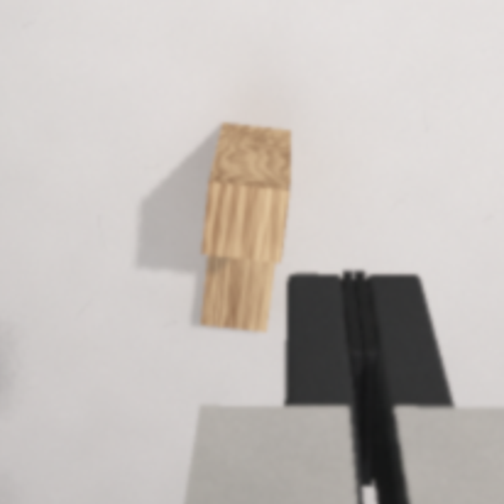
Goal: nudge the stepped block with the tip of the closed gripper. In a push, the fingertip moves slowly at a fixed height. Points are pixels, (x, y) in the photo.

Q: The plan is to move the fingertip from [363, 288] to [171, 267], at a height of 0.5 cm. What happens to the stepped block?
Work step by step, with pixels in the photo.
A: In the photo, it goes mostly left.
The center of mass is at [247, 208]. Projected to the push's height, it's at [249, 188].
The push's line passes below the center of mass.
Pushing left, below the center of mass, turns it clockwise.
Answer: It slides, and turns clockwise by about 55° (seen from above).
